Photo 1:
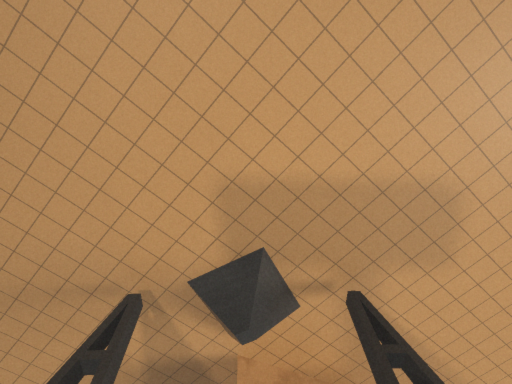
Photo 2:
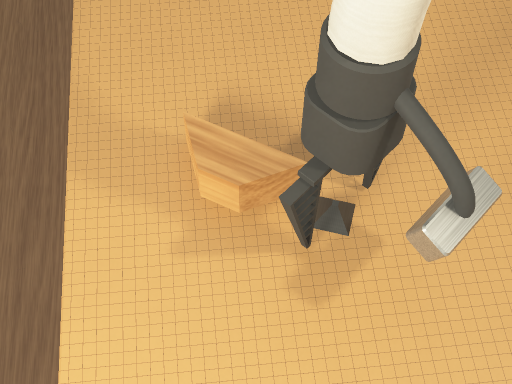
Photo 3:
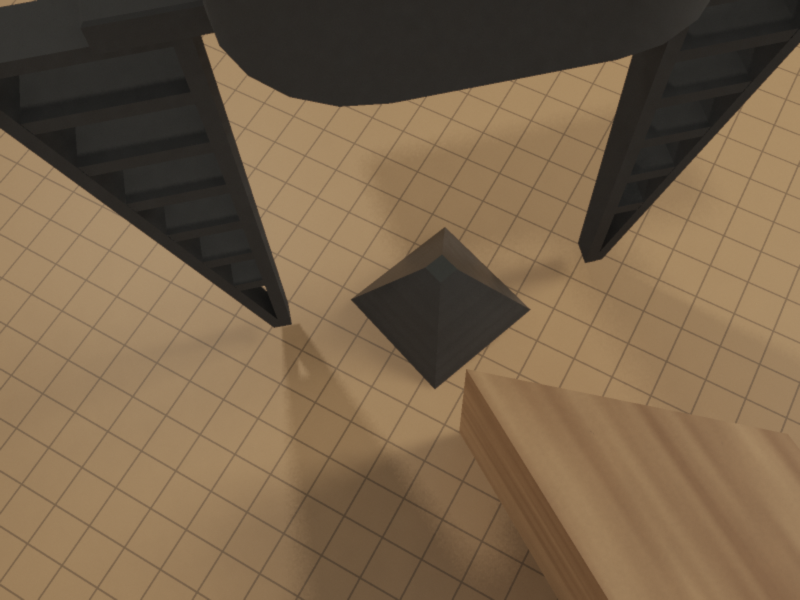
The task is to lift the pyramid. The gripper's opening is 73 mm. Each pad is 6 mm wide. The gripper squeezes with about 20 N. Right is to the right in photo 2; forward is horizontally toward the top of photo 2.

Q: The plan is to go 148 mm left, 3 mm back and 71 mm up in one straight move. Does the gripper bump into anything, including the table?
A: Yes
